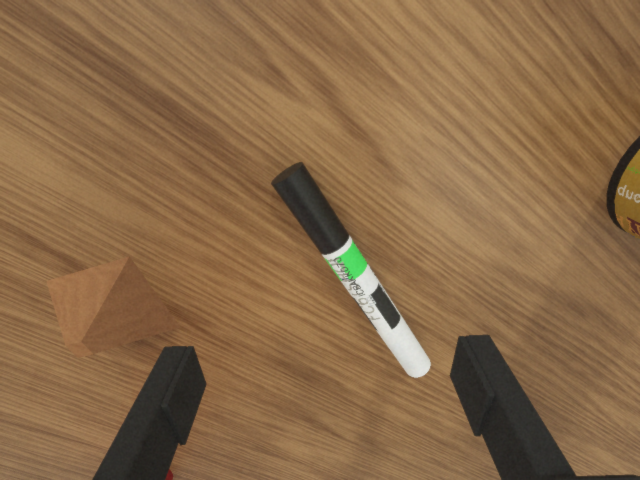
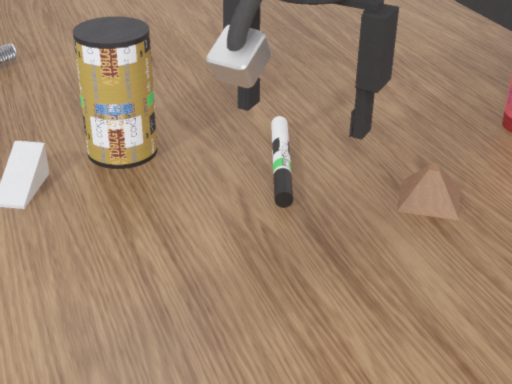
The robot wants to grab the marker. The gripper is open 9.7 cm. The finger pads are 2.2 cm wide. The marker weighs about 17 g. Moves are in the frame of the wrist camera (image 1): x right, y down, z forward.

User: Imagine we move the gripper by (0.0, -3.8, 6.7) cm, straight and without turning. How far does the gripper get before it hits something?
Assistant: About 5.6 cm
